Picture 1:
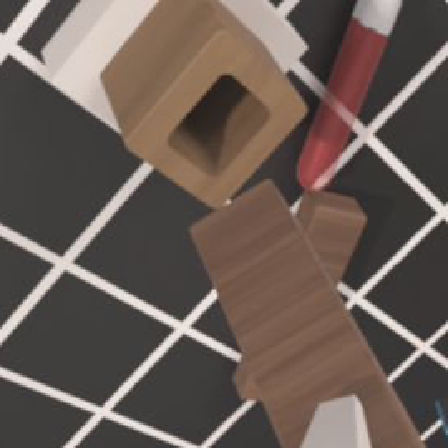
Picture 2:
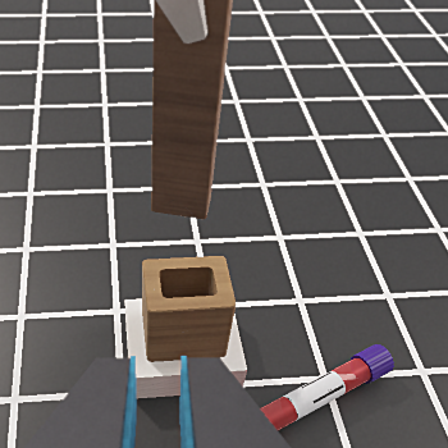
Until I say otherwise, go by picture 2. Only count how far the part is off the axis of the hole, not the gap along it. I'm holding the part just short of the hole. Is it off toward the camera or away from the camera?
It's off away from the camera.

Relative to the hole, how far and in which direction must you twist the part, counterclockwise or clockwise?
Twist it 17° counterclockwise.

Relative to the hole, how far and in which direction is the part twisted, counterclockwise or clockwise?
It's twisted 17° clockwise.

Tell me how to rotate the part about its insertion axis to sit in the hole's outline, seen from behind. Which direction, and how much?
Counterclockwise, 17 degrees

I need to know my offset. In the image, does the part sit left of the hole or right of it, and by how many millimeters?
Left of it, 4 mm

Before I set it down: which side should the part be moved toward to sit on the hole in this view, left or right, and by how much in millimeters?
Right, 4 millimeters

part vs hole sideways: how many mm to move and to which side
4 mm, right
